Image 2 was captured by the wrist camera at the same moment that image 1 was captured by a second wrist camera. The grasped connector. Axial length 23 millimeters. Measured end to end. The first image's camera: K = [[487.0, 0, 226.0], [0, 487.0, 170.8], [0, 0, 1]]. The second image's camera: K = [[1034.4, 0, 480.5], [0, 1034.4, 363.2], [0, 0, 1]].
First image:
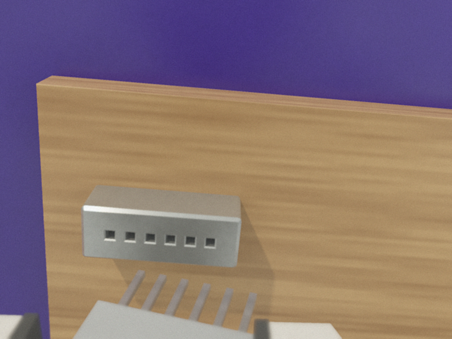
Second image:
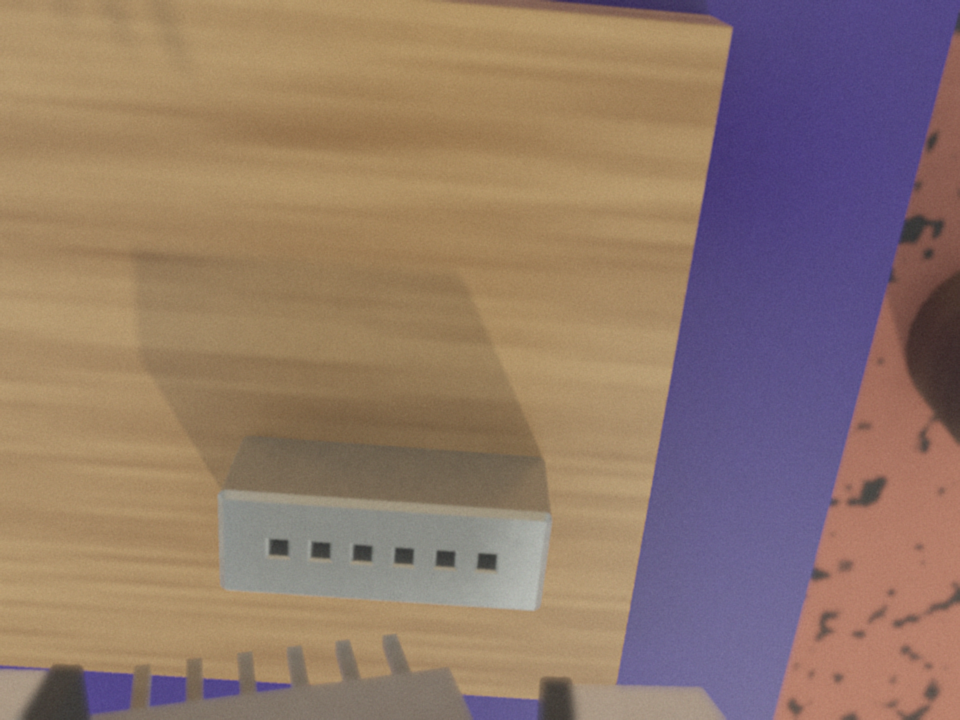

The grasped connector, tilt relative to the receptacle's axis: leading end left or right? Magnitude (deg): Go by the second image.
Left, 12°

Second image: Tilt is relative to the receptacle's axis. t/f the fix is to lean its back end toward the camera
false

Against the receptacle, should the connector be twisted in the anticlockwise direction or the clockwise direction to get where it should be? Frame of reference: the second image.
clockwise

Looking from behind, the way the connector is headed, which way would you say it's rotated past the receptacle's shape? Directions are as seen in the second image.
Counterclockwise.

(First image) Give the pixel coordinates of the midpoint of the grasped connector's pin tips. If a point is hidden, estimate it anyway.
[196, 283]

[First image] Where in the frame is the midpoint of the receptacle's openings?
[160, 239]

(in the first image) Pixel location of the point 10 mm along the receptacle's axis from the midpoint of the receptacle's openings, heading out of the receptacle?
[148, 284]

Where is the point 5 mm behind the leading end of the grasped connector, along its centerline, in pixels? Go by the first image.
[180, 318]

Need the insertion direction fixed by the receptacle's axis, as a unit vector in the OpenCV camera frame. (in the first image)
[0.00, -0.36, 0.93]

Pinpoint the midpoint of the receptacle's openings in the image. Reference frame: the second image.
[383, 556]

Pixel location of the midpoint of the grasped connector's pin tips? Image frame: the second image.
[269, 655]

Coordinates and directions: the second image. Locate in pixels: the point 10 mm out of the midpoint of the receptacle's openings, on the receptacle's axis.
[367, 668]

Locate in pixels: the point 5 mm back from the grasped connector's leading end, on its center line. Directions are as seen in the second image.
[277, 707]

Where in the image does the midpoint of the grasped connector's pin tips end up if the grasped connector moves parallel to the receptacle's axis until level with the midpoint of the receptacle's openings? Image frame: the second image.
[298, 552]

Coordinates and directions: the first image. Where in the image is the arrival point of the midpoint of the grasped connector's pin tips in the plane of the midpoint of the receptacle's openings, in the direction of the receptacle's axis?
[200, 241]

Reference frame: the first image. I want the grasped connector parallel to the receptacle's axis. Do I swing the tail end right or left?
Right
